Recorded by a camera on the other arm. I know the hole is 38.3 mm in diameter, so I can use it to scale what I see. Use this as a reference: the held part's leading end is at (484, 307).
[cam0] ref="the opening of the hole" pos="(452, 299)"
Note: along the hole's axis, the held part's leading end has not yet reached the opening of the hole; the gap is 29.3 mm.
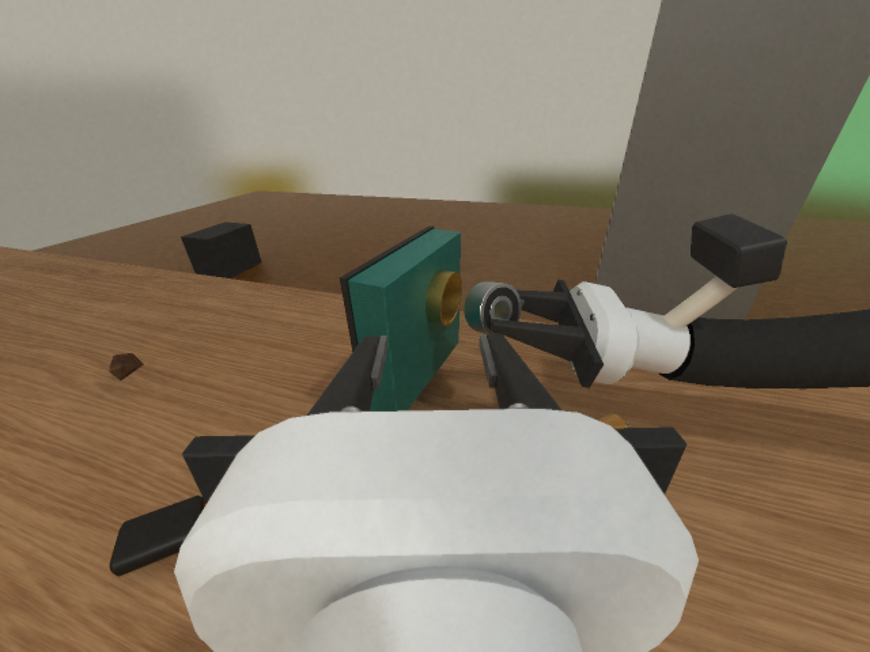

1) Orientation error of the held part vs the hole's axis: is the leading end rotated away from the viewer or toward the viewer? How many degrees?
34° away
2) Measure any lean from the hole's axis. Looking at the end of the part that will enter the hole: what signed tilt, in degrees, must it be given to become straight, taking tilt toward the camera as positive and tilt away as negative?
34°
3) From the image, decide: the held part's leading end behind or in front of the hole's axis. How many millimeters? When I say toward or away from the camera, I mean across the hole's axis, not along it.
Unclear from this view: probably between 17.0 mm in front and 4.0 mm in front. A closer look or another angle would help.
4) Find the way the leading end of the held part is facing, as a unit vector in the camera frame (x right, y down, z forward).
[-0.52, -0.16, 0.84]
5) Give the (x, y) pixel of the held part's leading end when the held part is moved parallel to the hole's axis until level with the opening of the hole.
(448, 299)
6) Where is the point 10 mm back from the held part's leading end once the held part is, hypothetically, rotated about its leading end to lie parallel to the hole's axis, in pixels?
(498, 309)
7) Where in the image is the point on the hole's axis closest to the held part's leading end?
(487, 306)
